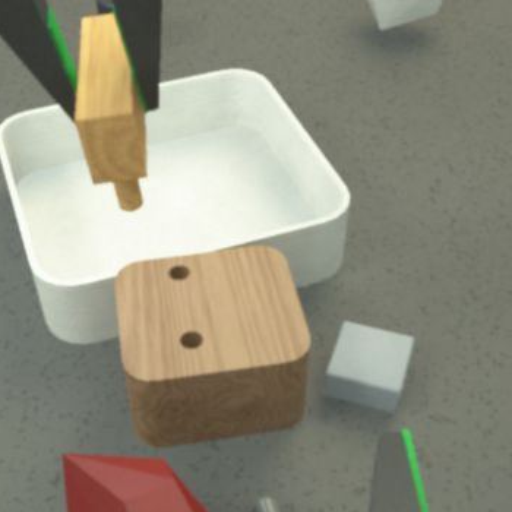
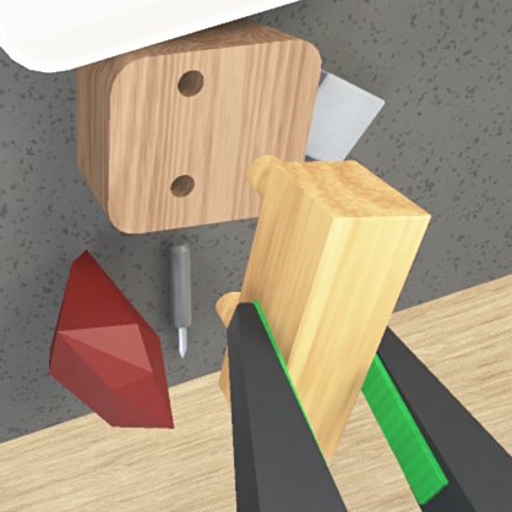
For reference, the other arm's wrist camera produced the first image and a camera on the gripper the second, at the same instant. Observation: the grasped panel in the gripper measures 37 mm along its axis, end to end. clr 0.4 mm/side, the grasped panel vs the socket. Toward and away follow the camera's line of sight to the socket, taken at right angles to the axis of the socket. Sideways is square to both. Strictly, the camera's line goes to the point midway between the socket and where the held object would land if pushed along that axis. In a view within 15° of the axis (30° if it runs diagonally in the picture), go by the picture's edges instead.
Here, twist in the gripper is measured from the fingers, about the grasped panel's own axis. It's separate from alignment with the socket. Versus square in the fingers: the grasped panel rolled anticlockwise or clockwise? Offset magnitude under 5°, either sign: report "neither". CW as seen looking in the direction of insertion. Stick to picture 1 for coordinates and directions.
neither
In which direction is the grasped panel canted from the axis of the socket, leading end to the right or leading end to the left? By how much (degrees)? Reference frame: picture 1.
5° right
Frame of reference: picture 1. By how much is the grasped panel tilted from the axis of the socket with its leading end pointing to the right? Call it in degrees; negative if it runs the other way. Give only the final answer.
+5
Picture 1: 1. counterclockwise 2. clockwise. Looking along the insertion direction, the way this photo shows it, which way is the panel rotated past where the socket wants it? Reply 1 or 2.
2
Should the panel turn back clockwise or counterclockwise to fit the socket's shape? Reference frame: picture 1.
counterclockwise
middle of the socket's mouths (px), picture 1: [185, 305]
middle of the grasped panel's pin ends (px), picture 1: [131, 168]
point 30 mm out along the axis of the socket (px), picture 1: [180, 244]
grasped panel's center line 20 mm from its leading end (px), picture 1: [118, 113]
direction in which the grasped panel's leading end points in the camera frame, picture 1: [0.11, 0.66, 0.75]
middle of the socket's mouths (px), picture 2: [186, 137]
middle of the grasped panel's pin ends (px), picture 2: [245, 240]
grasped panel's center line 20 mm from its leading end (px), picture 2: [288, 294]
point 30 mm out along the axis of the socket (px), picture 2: [232, 177]
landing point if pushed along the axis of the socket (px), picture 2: [146, 138]
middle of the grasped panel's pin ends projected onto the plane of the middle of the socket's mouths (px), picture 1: [149, 307]
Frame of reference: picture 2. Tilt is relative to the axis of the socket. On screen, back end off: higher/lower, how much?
Lower, 4°
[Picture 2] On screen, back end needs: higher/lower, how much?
Higher, 4°
